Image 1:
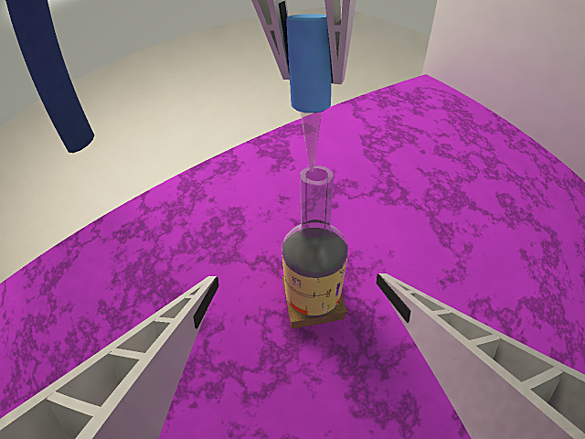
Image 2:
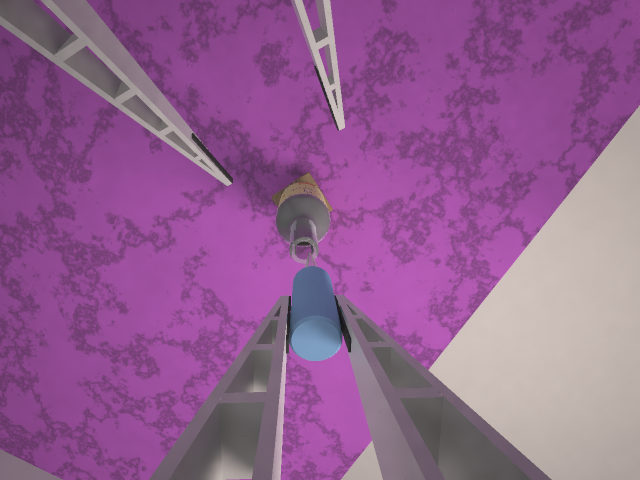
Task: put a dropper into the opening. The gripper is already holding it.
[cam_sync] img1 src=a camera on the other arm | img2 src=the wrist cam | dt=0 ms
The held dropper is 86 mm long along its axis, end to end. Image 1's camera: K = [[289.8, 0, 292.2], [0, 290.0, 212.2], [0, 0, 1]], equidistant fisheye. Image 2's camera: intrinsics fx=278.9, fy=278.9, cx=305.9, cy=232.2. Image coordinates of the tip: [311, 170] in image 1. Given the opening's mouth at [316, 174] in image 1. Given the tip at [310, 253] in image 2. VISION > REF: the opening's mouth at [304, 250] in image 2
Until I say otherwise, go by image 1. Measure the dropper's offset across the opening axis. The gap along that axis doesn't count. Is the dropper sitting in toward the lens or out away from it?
out
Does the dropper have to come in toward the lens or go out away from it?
in
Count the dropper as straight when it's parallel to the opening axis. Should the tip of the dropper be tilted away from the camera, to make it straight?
No
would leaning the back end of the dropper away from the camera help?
yes
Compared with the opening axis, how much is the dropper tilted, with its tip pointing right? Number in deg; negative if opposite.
0
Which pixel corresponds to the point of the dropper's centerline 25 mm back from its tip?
[311, 133]
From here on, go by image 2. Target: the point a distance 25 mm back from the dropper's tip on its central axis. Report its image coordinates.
[311, 269]
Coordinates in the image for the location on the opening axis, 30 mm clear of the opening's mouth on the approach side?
[304, 272]
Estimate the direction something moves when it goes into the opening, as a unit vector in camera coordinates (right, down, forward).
[-0.02, -0.34, 0.94]
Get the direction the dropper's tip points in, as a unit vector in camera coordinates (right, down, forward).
[-0.01, -0.29, 0.96]
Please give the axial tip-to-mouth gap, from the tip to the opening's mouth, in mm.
0.2
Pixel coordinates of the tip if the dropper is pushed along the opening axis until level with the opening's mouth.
[310, 253]
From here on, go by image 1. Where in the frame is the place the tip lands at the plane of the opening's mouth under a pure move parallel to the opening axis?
[311, 171]
